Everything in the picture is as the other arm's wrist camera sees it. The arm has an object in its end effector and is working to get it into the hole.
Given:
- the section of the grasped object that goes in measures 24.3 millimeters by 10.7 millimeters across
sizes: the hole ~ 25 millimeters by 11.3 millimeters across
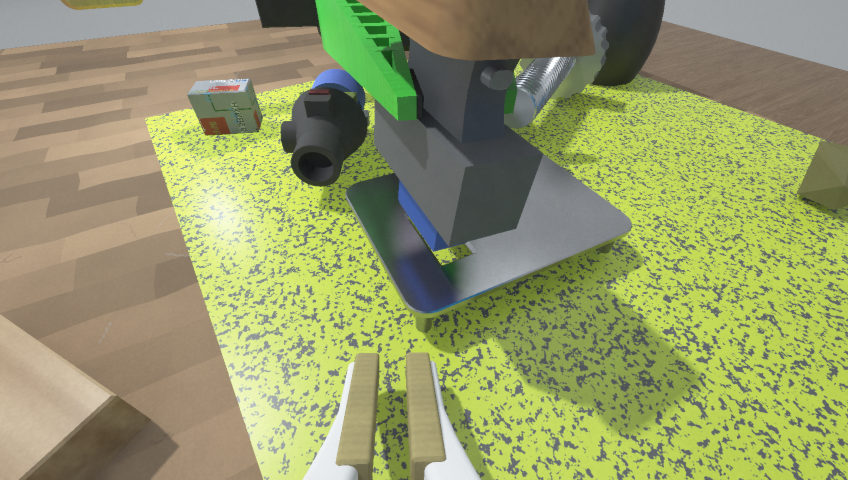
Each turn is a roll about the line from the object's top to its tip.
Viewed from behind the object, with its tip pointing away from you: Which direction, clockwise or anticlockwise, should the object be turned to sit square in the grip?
Clockwise
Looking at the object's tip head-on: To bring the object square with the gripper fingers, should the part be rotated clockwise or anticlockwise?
Anticlockwise
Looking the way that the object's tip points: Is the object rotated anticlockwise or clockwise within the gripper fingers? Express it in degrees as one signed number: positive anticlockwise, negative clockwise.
16
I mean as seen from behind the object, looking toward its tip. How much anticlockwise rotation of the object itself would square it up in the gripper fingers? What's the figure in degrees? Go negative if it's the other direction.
-16
